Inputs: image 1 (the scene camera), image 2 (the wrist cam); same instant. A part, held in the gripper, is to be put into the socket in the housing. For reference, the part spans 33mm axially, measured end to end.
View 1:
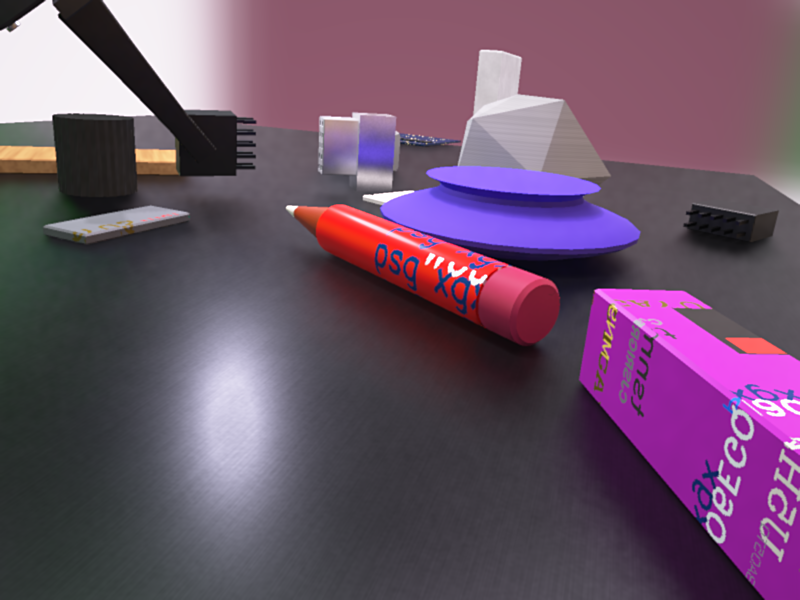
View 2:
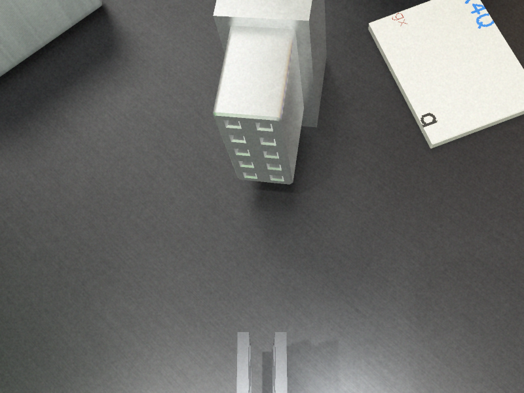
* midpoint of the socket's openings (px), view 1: [320, 145]
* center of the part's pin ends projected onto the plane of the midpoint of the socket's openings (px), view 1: [323, 146]
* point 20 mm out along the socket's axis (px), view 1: [278, 143]
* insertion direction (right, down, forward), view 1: [0.95, -0.03, 0.30]
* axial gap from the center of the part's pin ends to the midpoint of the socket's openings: 31.5 mm
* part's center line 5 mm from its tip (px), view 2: [262, 376]
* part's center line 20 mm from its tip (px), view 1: [208, 143]
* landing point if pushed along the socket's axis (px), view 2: [290, 155]
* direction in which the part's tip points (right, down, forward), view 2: [0.00, -0.93, 0.36]
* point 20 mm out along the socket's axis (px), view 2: [237, 265]
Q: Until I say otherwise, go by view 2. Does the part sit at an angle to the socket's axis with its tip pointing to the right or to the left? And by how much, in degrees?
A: 8.7° left
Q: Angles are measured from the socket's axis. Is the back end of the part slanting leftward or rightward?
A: It slants rightward.
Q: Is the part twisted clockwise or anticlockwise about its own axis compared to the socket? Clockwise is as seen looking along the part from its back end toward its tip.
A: clockwise
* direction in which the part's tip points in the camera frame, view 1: [0.90, -0.09, 0.43]
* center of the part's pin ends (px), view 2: [262, 342]
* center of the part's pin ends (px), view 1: [254, 143]
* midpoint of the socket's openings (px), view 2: [256, 153]
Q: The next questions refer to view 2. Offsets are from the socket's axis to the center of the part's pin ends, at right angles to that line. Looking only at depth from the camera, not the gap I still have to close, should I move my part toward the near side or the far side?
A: Toward the far side.
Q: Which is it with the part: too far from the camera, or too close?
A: Too close to the camera, 1.4 mm.
